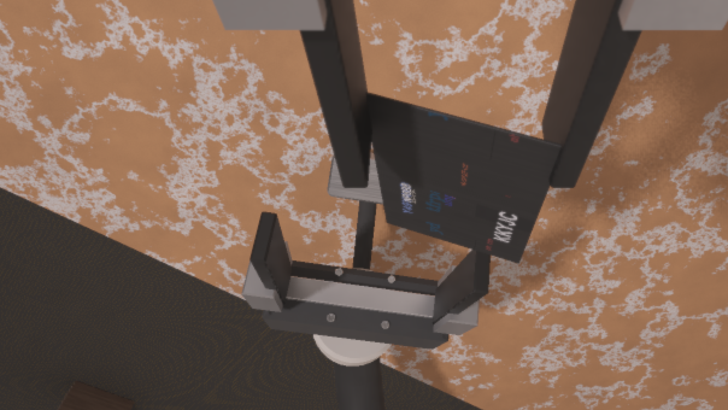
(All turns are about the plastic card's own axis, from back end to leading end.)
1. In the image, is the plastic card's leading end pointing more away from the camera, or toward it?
away

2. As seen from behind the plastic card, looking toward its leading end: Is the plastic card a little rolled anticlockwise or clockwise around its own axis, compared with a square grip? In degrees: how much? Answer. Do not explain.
18° clockwise

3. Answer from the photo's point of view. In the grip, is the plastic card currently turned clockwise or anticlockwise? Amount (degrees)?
18° clockwise

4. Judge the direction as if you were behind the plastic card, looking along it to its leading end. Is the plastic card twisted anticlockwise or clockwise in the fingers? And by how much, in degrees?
18° clockwise
